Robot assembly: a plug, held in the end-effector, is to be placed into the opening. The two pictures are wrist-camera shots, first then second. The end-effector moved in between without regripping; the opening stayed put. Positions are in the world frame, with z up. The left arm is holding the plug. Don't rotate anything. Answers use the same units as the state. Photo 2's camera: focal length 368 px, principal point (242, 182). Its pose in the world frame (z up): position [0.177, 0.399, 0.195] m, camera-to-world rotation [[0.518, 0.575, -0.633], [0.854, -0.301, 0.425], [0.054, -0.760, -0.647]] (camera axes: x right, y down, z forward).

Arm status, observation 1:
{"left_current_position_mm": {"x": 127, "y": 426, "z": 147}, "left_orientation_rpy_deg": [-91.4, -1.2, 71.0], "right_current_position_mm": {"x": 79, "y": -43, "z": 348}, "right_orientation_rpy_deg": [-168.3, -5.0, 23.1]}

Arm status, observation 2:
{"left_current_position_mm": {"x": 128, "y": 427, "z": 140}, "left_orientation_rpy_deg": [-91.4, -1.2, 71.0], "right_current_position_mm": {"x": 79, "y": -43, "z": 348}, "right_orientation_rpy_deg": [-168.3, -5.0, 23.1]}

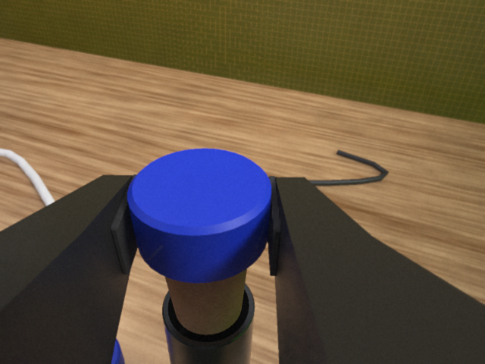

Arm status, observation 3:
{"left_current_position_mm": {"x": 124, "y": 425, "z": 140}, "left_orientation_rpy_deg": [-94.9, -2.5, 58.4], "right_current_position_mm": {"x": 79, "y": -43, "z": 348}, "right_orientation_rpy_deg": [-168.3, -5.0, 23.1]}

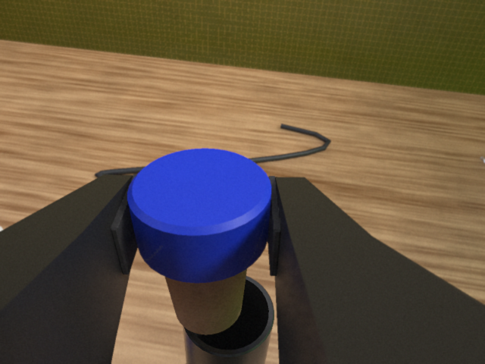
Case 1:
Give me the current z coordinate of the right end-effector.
348 mm

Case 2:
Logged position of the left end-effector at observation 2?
{"x": 128, "y": 427, "z": 140}

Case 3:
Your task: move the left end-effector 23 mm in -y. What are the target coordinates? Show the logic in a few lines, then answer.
Now at {"x": 124, "y": 425, "z": 140}
Move by {"x": 0, "y": -23, "z": 0}
x: 124 + 0 = 124
y: 425 - 23 = 402
z: 140 + 0 = 140
Answer: {"x": 124, "y": 402, "z": 140}
